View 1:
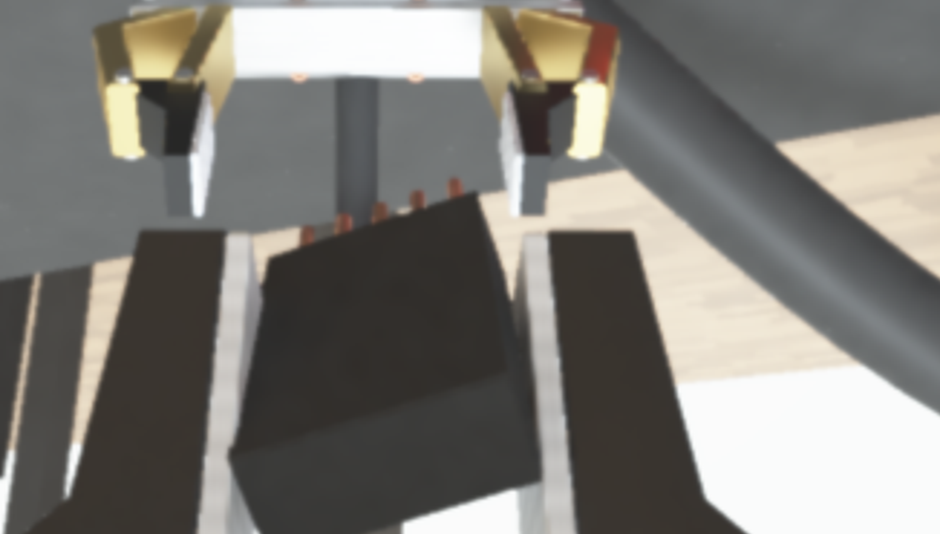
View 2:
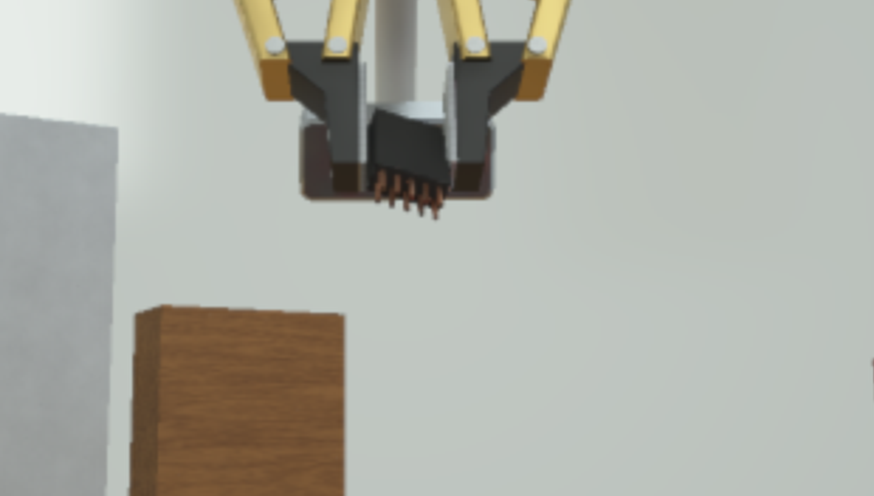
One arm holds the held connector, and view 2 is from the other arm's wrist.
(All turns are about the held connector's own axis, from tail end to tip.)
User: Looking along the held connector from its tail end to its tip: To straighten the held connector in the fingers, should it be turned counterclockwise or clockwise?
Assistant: Clockwise
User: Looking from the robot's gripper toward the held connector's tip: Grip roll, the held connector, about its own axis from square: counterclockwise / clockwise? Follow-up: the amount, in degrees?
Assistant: Counterclockwise, 19 degrees
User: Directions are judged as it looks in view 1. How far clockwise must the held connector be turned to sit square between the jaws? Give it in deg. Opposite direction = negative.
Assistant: 19
